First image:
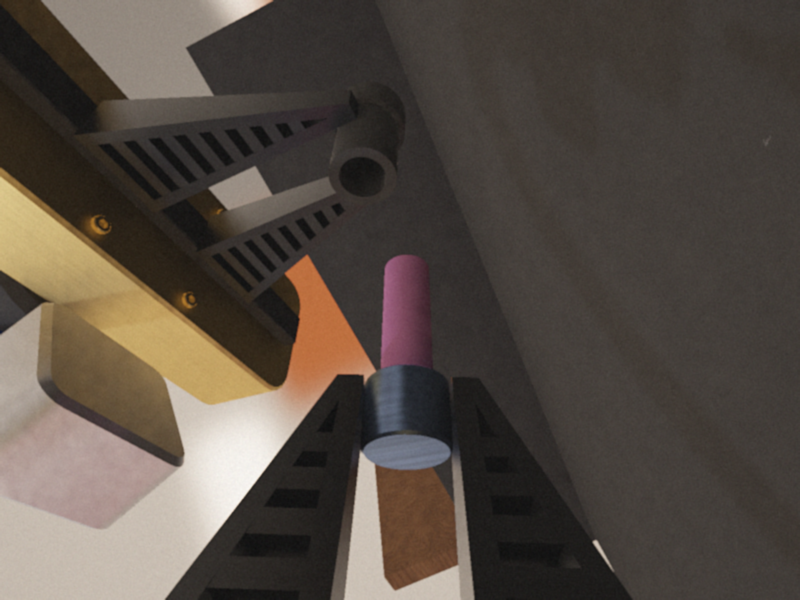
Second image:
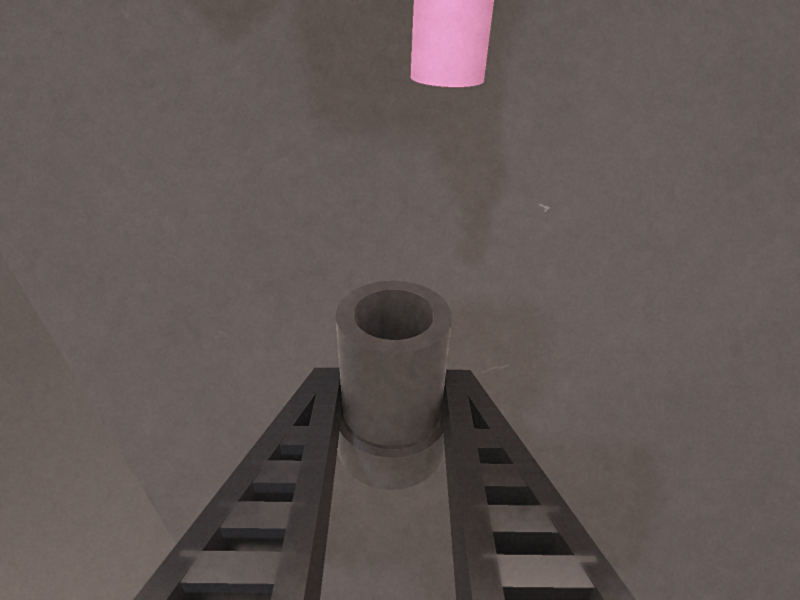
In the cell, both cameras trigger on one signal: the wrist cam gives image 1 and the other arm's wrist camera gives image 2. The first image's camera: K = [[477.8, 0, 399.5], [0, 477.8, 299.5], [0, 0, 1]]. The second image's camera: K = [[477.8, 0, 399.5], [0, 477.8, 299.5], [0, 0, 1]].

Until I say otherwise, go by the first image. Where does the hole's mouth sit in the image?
(362, 177)
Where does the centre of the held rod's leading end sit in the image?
(407, 270)
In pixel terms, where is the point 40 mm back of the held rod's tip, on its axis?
(406, 450)
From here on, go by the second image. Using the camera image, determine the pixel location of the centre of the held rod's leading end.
(447, 78)
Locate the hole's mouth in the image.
(393, 313)
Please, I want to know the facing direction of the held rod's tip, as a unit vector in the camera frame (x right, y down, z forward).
[-0.03, 0.81, 0.58]
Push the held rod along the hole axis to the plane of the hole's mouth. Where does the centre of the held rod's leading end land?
(432, 276)
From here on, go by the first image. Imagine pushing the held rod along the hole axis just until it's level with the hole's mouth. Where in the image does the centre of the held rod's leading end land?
(409, 183)
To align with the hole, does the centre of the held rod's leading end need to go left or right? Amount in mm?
left, 12 mm
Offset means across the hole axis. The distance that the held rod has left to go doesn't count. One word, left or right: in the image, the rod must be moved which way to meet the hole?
left
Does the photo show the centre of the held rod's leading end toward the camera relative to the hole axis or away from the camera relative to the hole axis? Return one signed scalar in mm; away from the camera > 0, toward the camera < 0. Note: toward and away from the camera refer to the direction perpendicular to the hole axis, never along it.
+1
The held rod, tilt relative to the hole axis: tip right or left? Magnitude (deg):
left, 1°
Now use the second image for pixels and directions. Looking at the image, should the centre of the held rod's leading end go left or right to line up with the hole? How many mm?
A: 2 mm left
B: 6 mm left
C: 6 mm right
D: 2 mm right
B
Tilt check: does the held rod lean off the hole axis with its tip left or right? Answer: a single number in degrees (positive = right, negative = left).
-1
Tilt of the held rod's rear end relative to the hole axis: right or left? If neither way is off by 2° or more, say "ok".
ok
